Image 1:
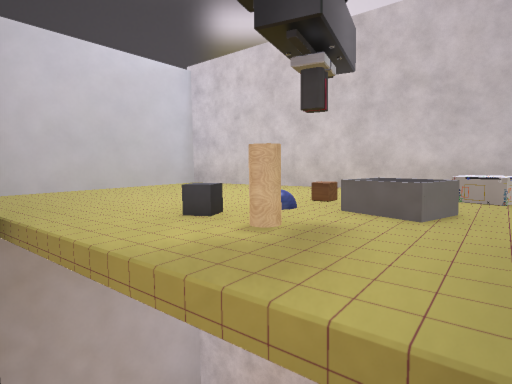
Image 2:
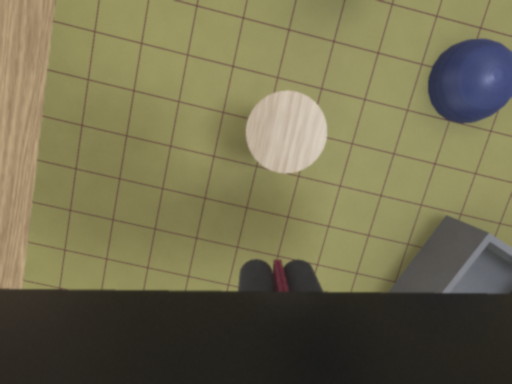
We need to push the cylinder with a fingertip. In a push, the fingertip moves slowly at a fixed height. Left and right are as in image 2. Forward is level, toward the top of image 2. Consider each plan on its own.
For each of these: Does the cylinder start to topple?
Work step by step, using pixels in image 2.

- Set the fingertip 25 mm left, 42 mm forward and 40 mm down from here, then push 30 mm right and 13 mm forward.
Center of mass: [278, 133]
Path: [216, 162] to [280, 135]
The push is 75 mm up, and the edge of the base is 17 mm past the center of mass.
Tipping takes table friction over about 0.2, and most tables have more.
Answer: Yes.

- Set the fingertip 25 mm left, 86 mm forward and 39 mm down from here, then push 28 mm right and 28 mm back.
Center of mass: [278, 133]
Path: [213, 60] to [277, 125]
The push is 76 mm up, and the edge of the base is 17 mm past the center of mass.
Tipping takes table friction over about 0.2, and most tables have more.
Answer: Yes.
